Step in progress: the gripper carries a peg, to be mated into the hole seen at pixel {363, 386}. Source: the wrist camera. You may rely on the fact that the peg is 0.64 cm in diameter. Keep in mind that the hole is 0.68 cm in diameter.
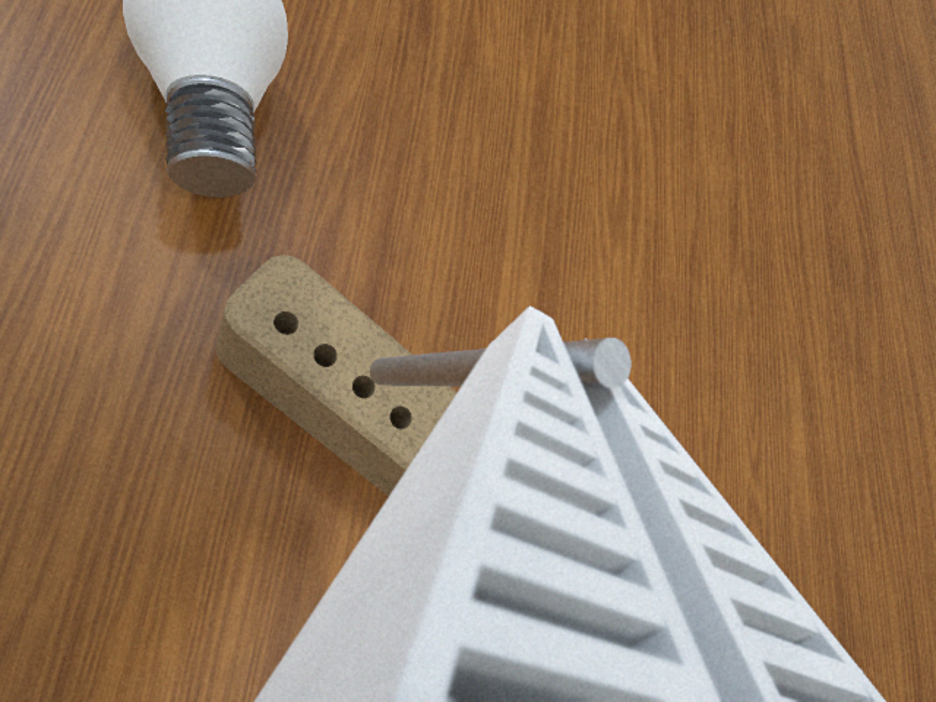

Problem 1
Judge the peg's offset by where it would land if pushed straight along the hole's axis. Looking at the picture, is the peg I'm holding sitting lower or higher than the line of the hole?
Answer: lower

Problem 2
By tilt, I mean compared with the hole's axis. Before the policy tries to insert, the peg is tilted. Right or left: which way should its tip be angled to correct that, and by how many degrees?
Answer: Right, 6 degrees

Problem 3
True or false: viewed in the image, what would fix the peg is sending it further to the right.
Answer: True

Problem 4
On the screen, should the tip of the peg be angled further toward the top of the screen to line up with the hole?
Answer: No
